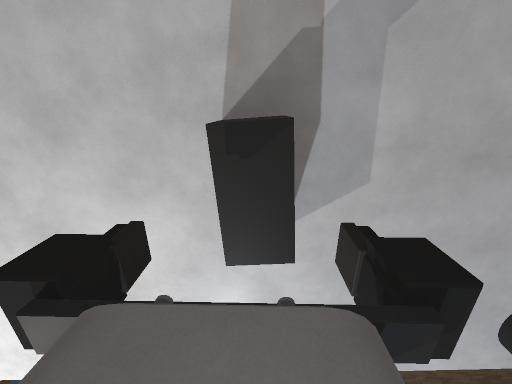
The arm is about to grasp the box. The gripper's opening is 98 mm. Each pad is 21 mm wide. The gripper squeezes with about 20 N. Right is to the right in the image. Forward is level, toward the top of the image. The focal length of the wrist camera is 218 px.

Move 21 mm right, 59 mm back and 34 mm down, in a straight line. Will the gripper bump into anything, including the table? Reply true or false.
false

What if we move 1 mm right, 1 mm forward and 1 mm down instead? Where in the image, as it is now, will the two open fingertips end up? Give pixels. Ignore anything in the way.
(150, 238) and (338, 240)

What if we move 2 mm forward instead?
(147, 237) and (337, 239)

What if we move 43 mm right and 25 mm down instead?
(235, 219) and (393, 220)
